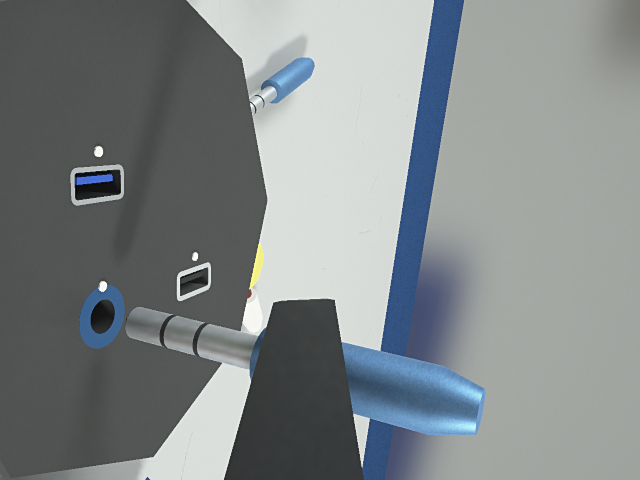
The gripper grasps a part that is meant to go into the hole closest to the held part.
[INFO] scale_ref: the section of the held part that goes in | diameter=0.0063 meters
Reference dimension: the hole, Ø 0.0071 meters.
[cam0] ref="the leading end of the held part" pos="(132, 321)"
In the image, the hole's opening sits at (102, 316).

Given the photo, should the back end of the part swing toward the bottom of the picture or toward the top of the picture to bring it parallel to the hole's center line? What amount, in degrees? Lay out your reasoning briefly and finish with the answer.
Tip at (132, 321)
50 mm back along its center line: (368, 382)
If it were straight, that would be at (370, 367)
The difference has a component of 15.0 px toward the bottom of the picture
At about 6.02 px/mm, that's 15.0 / 6.02 = 2.5 mm
Its back end leans asin(2.5 / 50) = 3° that way, so its tip points toward the top of the picture
Answer: Up, 3 degrees
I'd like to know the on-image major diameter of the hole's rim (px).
35 px
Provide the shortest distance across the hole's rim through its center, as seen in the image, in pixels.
23 px
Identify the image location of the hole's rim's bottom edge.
(98, 333)
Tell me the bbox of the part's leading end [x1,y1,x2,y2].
[125, 310, 139, 332]
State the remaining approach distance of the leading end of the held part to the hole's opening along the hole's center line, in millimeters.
7.3 mm
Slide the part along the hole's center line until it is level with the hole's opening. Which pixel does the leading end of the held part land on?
(103, 315)
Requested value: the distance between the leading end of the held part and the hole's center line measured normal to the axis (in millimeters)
0.2 mm
